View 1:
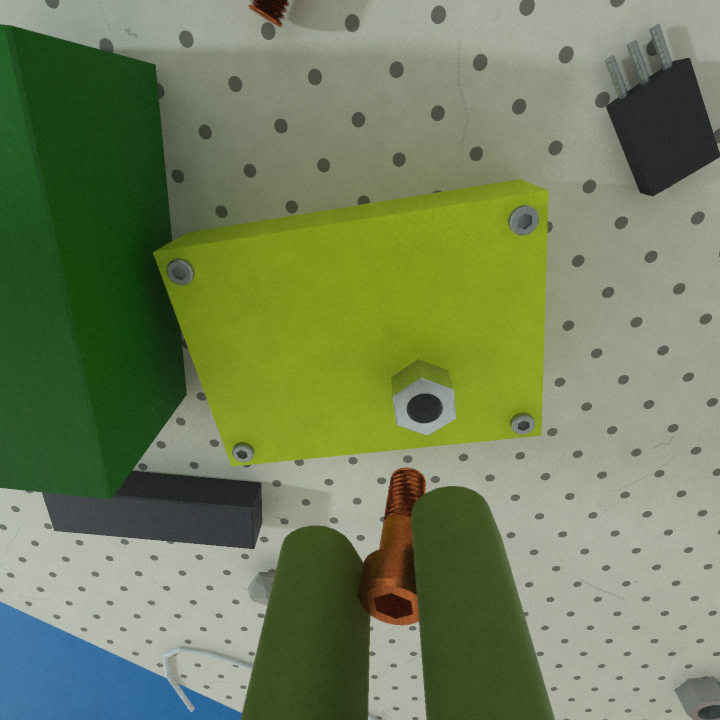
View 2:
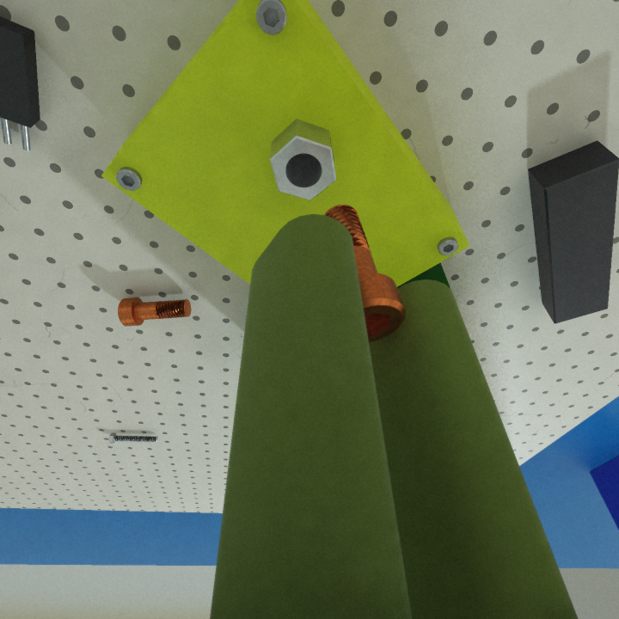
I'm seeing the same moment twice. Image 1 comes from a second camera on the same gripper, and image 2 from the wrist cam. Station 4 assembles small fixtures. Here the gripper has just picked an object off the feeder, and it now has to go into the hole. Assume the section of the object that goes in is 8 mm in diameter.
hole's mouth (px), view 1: [424, 408]
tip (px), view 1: [408, 480]
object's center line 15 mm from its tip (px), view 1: [401, 537]
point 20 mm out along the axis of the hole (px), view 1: [432, 461]
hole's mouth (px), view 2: [303, 171]
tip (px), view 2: [339, 218]
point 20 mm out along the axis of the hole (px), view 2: [304, 216]
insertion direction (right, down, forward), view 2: [-0.02, -0.73, 0.68]
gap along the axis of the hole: 19.3 mm
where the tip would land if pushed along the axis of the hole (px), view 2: [334, 174]
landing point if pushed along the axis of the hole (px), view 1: [404, 427]
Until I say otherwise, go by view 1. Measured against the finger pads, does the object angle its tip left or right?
right
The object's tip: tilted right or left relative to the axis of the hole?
right
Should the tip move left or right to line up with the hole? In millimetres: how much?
5.7 mm right
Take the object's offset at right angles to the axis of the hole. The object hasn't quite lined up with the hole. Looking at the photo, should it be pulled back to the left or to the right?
It should be pulled back to the right.
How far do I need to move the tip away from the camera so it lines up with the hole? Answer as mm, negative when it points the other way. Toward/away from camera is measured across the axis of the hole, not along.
-5.2
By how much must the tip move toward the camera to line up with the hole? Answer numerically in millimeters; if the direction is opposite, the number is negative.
5.2
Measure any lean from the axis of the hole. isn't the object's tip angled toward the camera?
yes
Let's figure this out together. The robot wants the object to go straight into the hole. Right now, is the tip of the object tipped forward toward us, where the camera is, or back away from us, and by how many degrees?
Forward toward us, 2 degrees.
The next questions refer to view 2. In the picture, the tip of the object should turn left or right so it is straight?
right
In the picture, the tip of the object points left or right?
left
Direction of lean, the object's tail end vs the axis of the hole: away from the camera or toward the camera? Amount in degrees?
5° away
